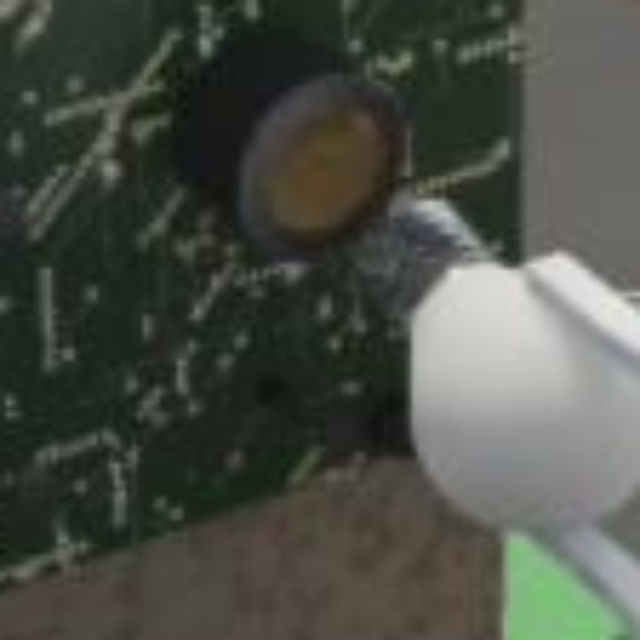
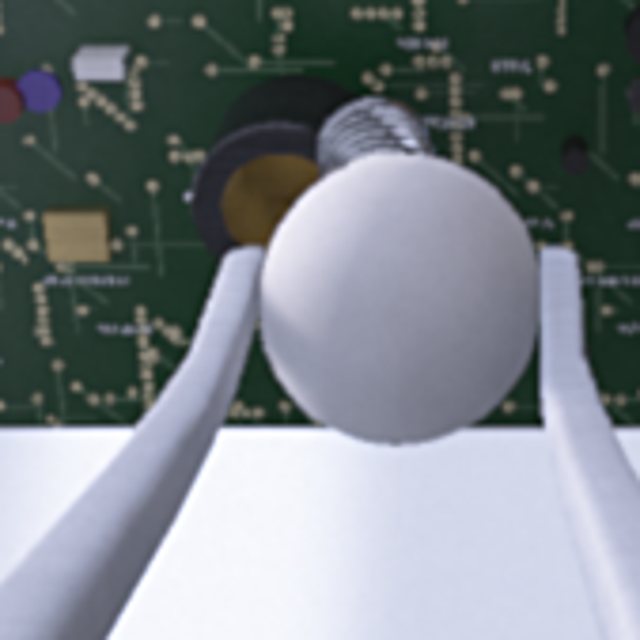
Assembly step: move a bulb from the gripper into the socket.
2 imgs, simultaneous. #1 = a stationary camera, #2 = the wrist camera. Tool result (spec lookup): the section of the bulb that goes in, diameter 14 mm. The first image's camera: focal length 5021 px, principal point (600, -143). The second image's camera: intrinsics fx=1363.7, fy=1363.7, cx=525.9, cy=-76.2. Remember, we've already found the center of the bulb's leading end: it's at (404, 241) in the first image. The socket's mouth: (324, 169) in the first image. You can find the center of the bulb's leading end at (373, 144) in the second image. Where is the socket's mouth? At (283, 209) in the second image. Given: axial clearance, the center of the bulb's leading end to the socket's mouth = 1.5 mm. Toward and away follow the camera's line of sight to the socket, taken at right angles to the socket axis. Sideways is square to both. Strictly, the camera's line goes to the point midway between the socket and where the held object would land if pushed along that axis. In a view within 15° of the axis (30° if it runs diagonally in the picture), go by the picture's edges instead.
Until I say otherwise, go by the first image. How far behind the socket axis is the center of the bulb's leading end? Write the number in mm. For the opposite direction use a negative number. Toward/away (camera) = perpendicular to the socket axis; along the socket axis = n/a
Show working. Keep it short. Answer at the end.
The first image: leading end at (404, 241), socket at (324, 169)
The second image: leading end at (373, 144), socket at (283, 209)
Let g be the gap along the axis, d the offset away from the first image's camera, and s the offset downward in the first image
s ≈ 0.8 mm
In the first image it looks 12.5 mm out along the axis: 0.67 g + 0.75 d = 12.5
In the second image it looks -10.6 mm out along the axis: 0.52 g - 0.75 d + 0.4 s = -10.6
Solving: g = 1.3 mm, d = 15.5 mm
Answer: +15.5
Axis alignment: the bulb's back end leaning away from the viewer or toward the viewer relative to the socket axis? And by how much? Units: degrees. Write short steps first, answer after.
If it were straight, the bulb would be seen about 43° from end-on
It's seen about 50° from end-on
Its back end leans 50 - 43 = 7° away from the viewer, so its leading end points toward the viewer
Answer: 7 deg away
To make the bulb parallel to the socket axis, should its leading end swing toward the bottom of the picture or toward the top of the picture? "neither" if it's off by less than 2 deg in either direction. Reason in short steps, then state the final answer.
Leading end at (404, 241)
30 mm back along its center line: (532, 400)
If it were straight, that would be at (547, 353)
The difference has a component of 46.2 px toward the bottom of the picture
At about 8.91 px/mm, that's 46.2 / 8.91 = 5.2 mm
Its back end leans asin(5.2 / 30) = 10° that way, so its leading end points toward the top of the picture
Answer: down
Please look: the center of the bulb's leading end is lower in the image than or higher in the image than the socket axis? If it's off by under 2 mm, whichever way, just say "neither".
neither
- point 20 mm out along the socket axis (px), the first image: (418, 243)
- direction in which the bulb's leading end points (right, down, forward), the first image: [-0.51, -0.55, 0.66]
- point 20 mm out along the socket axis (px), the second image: (253, 299)
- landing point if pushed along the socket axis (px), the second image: (374, 139)
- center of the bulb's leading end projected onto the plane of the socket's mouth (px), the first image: (397, 236)
